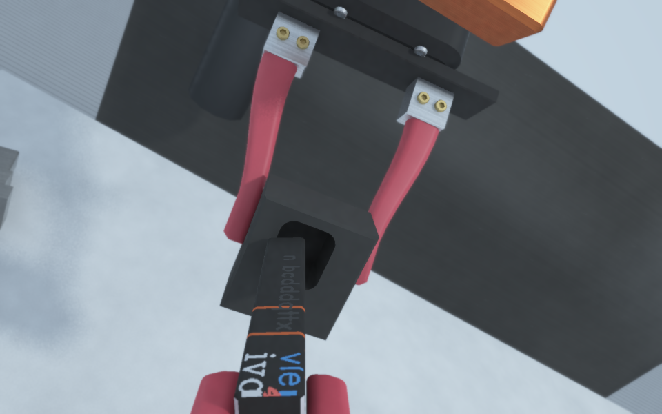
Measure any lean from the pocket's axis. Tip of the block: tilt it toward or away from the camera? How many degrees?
Toward, 4°
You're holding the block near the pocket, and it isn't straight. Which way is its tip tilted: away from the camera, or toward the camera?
away
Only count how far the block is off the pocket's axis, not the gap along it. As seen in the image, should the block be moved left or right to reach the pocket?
Right
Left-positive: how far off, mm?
4.1 mm
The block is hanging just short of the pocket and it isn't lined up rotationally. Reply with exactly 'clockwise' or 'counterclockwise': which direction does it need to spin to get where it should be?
clockwise
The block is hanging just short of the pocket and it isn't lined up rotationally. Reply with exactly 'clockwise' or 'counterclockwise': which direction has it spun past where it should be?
counterclockwise
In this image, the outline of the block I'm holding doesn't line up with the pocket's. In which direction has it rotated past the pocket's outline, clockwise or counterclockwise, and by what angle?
Counterclockwise, 23°.
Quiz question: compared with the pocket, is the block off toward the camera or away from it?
Away from it
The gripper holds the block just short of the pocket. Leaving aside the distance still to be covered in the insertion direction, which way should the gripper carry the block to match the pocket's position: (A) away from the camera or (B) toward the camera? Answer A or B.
B
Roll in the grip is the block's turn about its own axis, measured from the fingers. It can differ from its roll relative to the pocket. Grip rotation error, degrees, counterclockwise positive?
+4°
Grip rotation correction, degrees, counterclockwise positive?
-4°
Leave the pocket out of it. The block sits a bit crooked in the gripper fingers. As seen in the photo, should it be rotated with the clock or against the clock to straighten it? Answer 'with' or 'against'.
with
